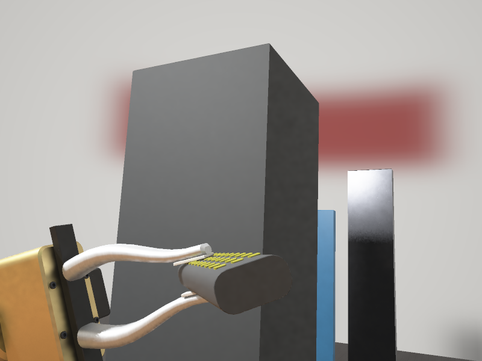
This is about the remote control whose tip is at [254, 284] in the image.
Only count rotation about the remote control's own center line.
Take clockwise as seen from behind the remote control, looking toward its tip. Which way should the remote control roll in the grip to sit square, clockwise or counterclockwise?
Counterclockwise
